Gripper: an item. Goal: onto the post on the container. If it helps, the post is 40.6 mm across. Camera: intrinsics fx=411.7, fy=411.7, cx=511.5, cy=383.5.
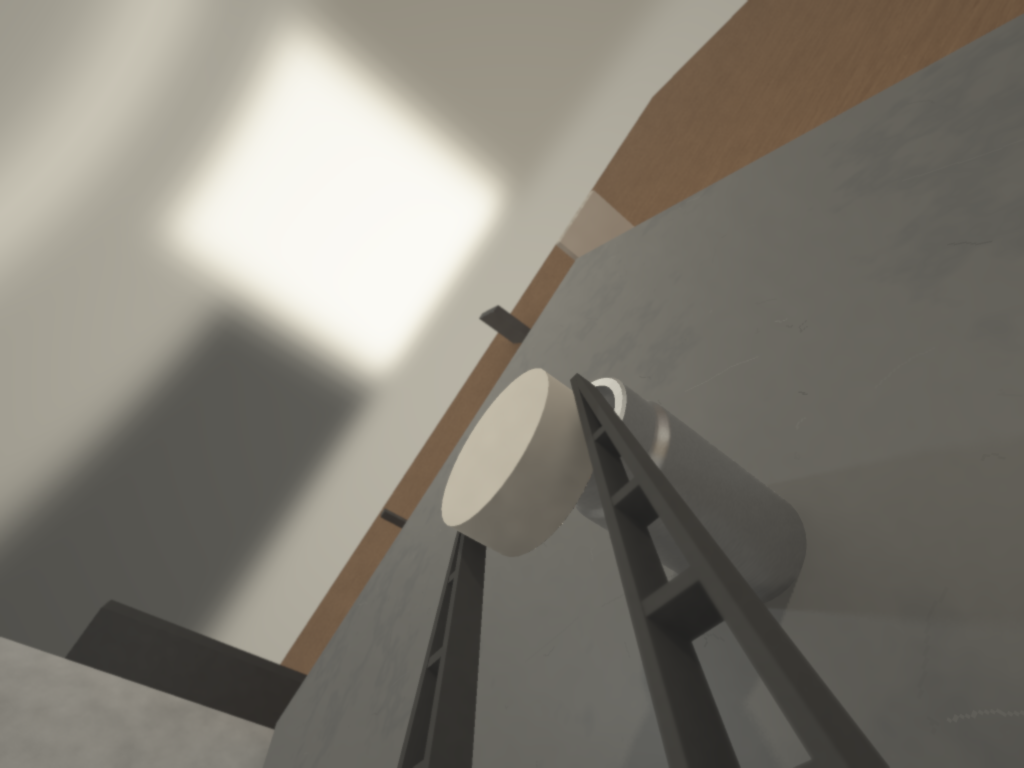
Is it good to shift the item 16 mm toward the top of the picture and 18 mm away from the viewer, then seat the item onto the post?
Yes. It's already straight, so go ahead.
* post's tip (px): (576,429)
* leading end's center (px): (542,473)
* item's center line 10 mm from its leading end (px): (512,454)
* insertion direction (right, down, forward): [0.80, 0.54, 0.27]
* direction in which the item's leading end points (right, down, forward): [0.80, 0.54, 0.27]
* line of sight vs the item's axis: 65°
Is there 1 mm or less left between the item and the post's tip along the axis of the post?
no
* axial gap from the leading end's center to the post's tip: 10 mm
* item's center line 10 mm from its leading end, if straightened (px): (512,454)
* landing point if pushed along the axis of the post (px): (571,492)
